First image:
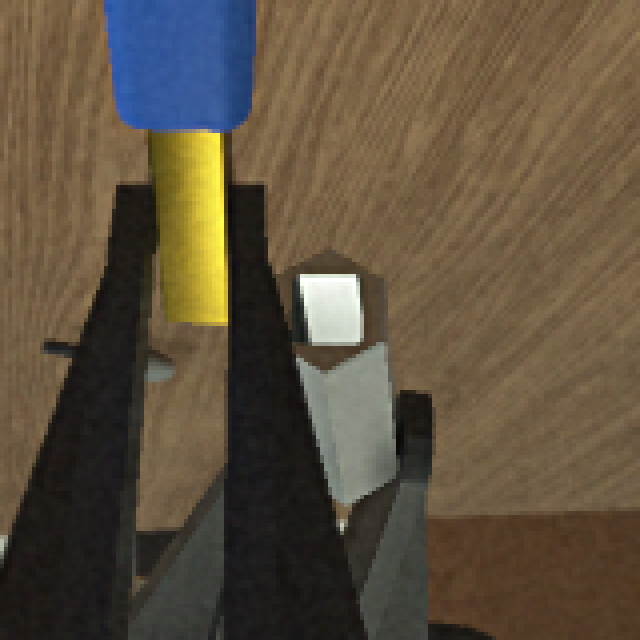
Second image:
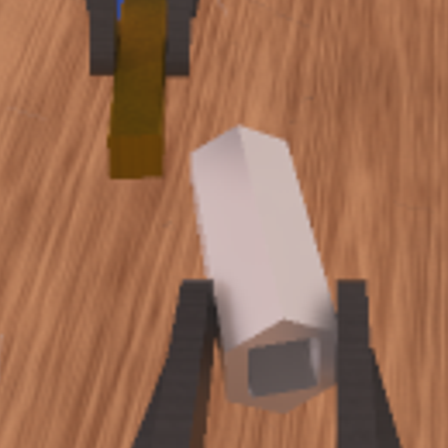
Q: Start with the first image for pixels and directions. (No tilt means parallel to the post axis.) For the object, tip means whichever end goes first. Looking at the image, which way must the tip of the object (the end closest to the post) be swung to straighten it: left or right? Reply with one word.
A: right
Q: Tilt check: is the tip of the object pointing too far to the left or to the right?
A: left
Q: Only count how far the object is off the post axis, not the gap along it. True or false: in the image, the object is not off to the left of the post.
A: True
